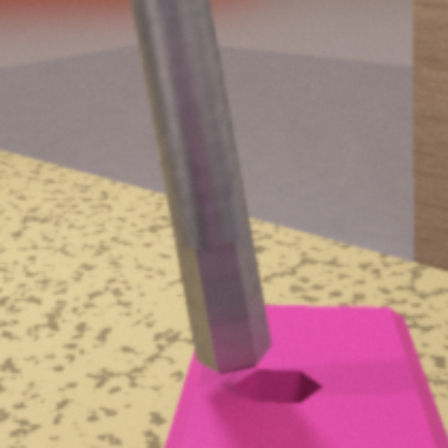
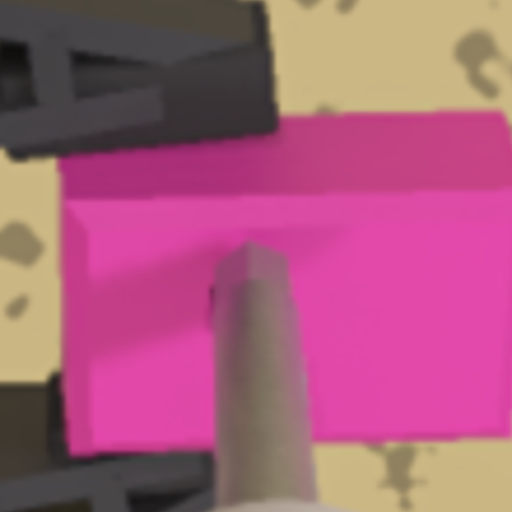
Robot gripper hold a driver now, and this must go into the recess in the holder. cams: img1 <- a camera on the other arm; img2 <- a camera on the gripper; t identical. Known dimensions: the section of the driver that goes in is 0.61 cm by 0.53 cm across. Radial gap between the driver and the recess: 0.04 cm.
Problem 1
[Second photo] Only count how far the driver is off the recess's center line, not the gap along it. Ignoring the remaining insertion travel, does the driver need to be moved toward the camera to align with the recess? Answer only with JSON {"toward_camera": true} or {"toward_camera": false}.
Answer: {"toward_camera": false}

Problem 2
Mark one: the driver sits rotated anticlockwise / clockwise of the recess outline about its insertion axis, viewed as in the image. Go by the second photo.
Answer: anticlockwise

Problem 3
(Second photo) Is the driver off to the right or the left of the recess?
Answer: It's off to the right.

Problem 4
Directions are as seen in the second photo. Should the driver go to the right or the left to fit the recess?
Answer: It should go to the left.

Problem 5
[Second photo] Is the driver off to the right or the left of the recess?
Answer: It's off to the right.

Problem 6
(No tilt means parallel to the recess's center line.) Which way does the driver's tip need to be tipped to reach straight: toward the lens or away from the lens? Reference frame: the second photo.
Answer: Toward the lens, by 10°.

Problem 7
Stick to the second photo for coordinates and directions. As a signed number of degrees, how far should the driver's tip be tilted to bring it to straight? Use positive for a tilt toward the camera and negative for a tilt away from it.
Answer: +10°

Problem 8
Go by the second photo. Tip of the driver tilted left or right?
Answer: Right
